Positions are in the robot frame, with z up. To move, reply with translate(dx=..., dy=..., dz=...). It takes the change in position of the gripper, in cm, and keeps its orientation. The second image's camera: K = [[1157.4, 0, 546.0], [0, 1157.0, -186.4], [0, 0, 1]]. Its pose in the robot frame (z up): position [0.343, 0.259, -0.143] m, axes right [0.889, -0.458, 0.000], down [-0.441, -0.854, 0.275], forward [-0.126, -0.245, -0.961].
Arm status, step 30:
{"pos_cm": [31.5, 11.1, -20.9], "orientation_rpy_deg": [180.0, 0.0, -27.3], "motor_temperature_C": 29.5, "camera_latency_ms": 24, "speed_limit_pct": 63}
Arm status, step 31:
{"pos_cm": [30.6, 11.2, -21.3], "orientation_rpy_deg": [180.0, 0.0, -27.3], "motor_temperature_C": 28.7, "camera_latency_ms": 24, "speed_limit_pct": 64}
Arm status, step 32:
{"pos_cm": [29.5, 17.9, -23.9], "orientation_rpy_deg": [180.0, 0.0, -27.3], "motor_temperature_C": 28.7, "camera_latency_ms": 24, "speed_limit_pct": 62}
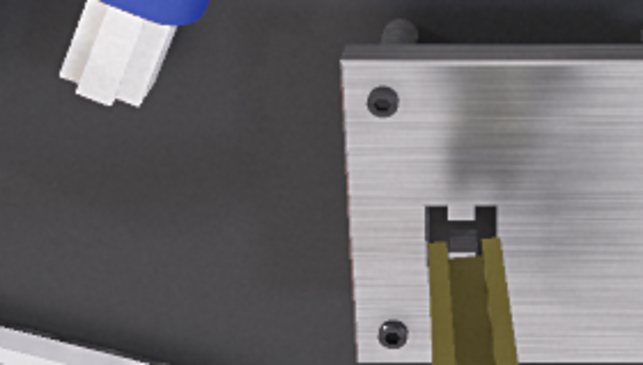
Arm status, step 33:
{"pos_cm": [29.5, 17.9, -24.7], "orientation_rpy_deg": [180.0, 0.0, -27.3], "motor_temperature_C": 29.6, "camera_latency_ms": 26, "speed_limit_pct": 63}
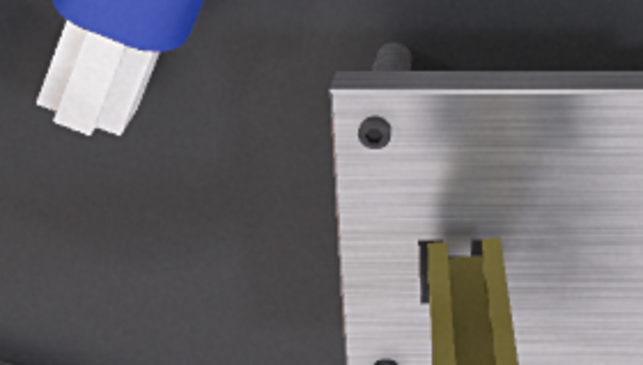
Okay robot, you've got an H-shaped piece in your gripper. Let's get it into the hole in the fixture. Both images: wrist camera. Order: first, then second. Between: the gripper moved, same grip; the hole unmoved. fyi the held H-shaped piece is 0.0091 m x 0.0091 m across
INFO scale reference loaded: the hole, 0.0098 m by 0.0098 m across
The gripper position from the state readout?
[29.5, 17.9, -24.7]
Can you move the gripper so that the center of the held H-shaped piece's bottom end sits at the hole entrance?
translate(dx=-0.2, dy=-0.2, dz=-0.3)
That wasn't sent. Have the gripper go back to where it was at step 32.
translate(dx=0.0, dy=0.0, dz=0.8)
